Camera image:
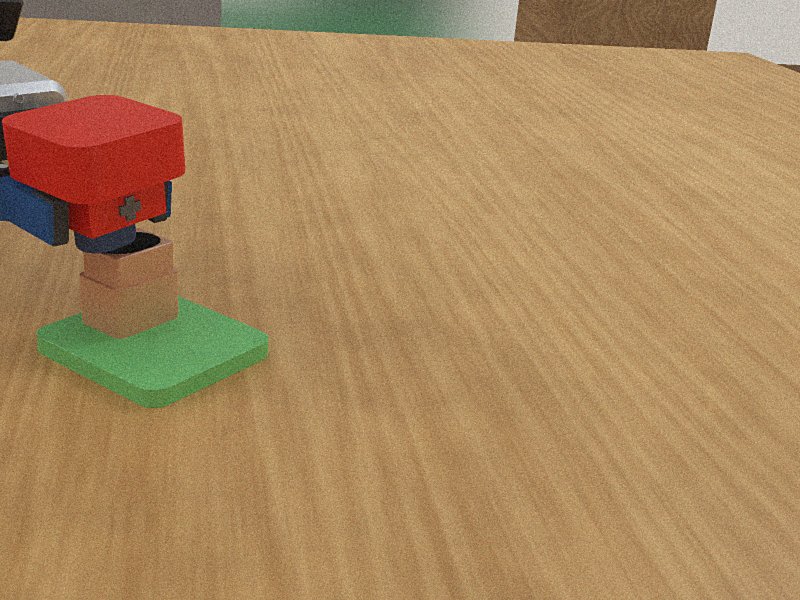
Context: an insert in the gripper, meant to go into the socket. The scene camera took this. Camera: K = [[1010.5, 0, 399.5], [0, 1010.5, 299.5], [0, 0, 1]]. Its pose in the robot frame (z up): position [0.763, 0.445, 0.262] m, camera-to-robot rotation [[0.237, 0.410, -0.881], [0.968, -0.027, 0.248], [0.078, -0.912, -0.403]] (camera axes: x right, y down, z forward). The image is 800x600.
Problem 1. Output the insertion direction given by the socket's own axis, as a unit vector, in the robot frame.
[0.00, 0.00, -1.00]
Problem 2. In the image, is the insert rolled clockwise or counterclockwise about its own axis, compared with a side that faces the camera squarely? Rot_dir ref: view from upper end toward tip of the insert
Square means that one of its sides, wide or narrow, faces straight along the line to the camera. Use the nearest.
counterclockwise
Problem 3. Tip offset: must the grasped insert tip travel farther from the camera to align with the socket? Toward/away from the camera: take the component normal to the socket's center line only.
yes
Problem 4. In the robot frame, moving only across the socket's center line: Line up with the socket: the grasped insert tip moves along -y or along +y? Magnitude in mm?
+y, 9.4 mm
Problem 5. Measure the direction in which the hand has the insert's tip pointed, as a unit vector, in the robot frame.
[-0.04, 0.06, -1.00]
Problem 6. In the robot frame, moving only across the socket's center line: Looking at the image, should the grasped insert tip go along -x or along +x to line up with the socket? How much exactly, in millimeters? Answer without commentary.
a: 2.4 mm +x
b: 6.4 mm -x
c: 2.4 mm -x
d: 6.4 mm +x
b
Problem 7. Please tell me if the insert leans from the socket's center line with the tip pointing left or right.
right
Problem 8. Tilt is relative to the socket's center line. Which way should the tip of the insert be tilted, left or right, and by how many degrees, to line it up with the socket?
Left, 3 degrees
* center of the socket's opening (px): (128, 242)
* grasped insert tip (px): (106, 241)
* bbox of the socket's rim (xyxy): [95, 232, 160, 254]
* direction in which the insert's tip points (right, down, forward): [-0.03, 0.89, 0.46]
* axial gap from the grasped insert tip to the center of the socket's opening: 3.0 mm
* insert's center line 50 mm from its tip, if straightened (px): (101, 131)
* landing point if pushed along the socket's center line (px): (106, 248)
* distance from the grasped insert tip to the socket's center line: 11.3 mm
